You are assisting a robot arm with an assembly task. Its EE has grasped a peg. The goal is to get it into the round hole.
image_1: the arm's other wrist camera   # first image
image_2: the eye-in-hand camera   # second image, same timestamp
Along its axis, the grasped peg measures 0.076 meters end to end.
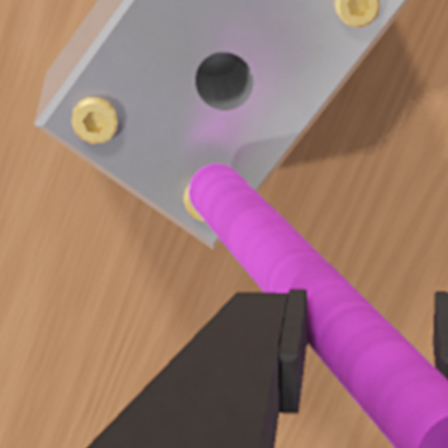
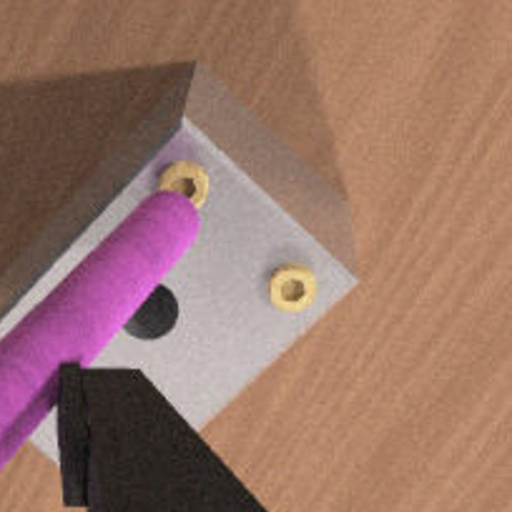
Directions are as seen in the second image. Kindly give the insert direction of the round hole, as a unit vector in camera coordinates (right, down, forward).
[0.15, -0.47, 0.87]
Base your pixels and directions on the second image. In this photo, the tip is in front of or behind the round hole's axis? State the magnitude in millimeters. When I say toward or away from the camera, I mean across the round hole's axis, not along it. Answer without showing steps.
in front, 13.0 mm
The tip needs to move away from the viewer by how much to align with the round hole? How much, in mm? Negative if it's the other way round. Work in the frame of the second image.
13.0
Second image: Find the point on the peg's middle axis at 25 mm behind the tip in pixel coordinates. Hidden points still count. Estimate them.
(101, 294)
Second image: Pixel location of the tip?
(167, 222)
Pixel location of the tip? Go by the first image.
(216, 191)
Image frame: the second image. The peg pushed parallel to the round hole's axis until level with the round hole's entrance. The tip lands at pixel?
(171, 207)
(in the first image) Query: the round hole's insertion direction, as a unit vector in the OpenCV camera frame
[-0.21, -0.46, 0.86]
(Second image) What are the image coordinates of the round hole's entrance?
(147, 310)
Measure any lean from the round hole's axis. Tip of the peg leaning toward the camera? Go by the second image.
Yes
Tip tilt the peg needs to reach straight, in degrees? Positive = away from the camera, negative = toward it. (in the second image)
+2.3°
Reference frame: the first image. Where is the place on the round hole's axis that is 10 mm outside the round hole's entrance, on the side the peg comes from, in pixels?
(230, 99)
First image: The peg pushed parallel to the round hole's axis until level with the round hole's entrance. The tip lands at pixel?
(213, 178)
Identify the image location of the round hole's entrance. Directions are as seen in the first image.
(224, 81)
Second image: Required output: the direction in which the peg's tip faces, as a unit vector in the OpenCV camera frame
[0.33, -0.45, 0.83]
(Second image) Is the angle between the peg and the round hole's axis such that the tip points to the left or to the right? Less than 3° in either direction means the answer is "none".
right
